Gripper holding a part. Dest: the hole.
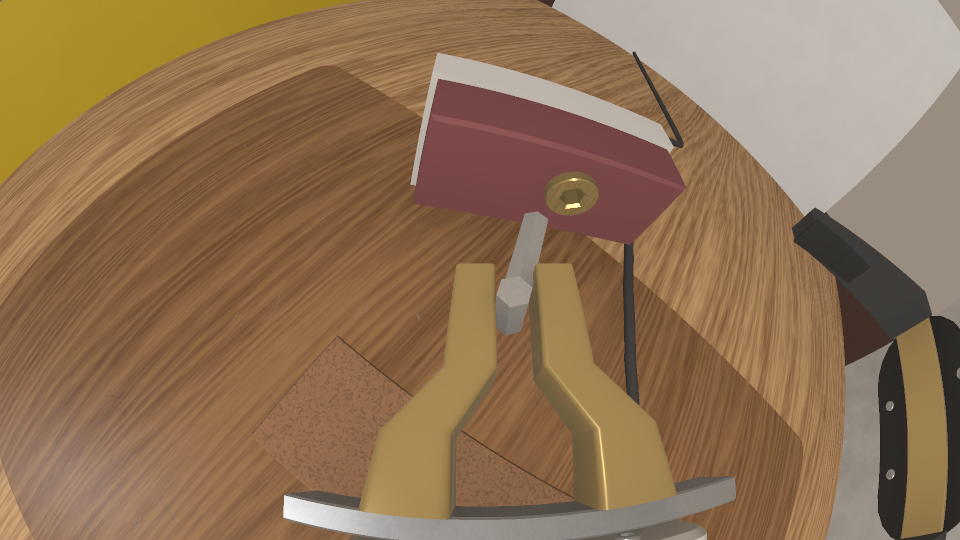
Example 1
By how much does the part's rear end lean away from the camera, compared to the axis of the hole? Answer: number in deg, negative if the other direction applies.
-7
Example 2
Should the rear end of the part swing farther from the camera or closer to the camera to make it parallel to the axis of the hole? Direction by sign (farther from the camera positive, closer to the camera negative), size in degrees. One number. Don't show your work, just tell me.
7
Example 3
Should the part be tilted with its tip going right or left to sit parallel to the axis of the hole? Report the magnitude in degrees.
15° left
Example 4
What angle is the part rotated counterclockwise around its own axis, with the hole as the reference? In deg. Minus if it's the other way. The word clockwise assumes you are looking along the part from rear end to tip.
15
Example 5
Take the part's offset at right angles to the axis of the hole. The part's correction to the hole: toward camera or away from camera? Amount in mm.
Away from camera, 7.9 mm.
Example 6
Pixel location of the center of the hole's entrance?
(572, 198)
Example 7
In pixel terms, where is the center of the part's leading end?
(535, 219)
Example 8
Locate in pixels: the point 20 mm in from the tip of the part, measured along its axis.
(520, 276)
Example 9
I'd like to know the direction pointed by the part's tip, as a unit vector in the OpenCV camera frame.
[0.28, -0.80, 0.53]
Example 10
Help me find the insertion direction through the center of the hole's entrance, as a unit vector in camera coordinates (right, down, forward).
[0.00, -0.86, 0.51]
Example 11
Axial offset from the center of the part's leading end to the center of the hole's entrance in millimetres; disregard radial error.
12.4 mm
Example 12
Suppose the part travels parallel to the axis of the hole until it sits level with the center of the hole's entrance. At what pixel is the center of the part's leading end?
(531, 188)
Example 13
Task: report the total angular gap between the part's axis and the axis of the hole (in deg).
17
